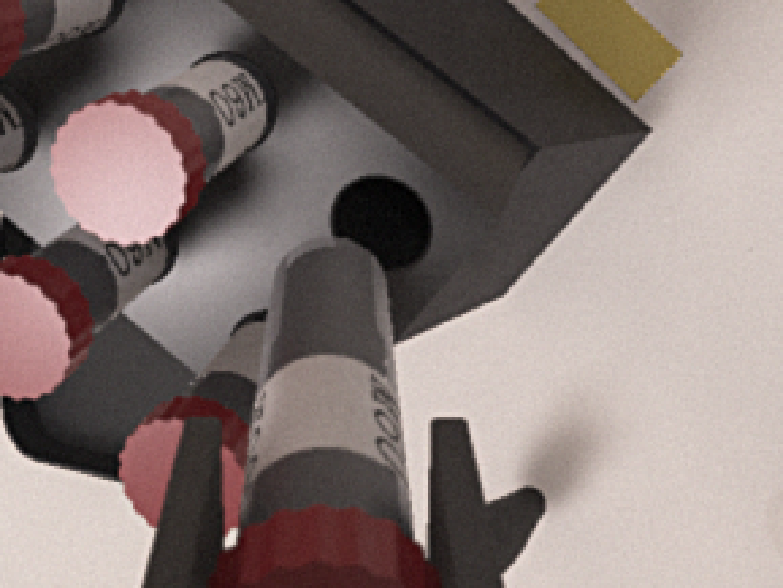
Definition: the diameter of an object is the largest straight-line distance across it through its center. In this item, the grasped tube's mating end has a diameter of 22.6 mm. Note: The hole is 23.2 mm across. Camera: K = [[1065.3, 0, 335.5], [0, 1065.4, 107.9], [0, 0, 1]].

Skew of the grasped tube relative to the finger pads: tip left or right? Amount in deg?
0 degrees

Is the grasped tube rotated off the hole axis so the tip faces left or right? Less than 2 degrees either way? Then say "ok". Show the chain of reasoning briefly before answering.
Tip at [329, 288]
50 mm back along its center line: [327, 425]
If it were straight, that would be at [234, 419]
The difference has a component of 89.1 px right
At about 6.26 px/mm, that's 89.1 / 6.26 = 14.2 mm
Its back end leans asin(14.2 / 50) = 16° that way, so its tip points left
Final answer: Left

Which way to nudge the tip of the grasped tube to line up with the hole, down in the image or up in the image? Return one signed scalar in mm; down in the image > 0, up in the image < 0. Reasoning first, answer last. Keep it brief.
Tip at [329, 288], hole at [380, 225]
Gap along the axis ≈ 40.7 mm
Pushed straight in, it lands at [380, 218]
Its miss has a component of 7.1 px up in the image
Scale that way ≈ 4.03 px/mm
Offset = 7.1 / 4.03 = 1.8 mm
Final answer: 1.8
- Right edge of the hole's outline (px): [429, 230]
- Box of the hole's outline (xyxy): [333, 178, 429, 271]
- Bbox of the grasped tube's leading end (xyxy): [277, 240, 380, 336]
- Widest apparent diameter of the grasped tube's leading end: 103 px
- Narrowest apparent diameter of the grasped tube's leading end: 95 px
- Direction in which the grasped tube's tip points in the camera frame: [0.00, -0.25, 0.97]
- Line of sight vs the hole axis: 25 degrees
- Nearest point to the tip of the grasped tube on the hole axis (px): [329, 297]
